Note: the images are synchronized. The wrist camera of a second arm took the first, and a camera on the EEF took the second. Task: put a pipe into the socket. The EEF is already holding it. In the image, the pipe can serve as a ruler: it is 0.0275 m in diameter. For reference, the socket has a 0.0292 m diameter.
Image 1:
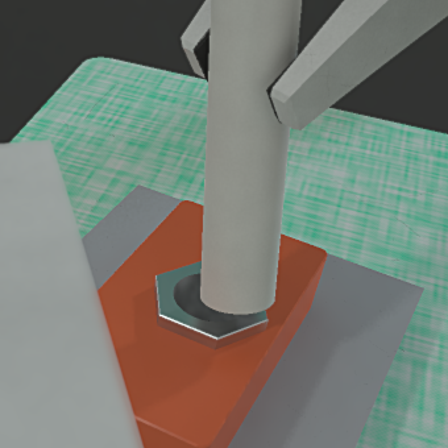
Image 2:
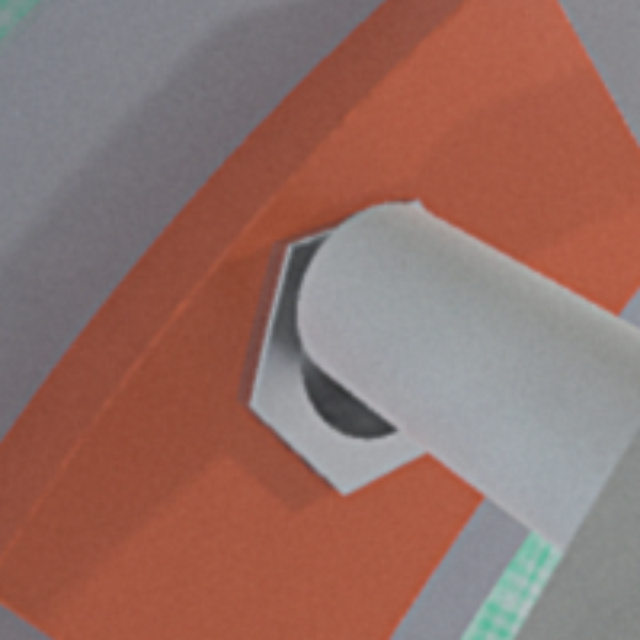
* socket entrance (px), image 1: [210, 296]
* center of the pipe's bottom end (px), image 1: [237, 296]
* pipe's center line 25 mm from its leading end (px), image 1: [241, 234]
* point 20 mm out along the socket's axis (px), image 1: [219, 254]
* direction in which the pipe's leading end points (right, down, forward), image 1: [0.02, 0.85, 0.52]
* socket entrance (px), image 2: [379, 348]
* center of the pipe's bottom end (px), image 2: [376, 292]
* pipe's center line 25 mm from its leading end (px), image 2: [475, 357]
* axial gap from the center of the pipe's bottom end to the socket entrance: 7.3 mm
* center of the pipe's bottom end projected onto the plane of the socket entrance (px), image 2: [352, 287]
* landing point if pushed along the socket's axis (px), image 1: [233, 311]
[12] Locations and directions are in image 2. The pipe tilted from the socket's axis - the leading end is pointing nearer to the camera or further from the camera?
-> nearer
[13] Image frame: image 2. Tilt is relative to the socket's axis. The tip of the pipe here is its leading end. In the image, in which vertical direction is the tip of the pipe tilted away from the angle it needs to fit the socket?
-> Up
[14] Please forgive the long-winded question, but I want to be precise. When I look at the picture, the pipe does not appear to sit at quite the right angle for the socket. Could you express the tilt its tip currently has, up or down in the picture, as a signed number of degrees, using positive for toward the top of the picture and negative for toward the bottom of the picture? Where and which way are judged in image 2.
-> +12°
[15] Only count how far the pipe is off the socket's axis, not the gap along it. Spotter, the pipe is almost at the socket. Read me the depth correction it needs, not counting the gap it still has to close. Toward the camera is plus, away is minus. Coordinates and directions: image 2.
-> -8.2 mm
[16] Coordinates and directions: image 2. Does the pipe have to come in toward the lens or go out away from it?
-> out
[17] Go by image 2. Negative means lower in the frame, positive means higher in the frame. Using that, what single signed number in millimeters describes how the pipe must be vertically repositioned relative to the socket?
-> -8.0 mm
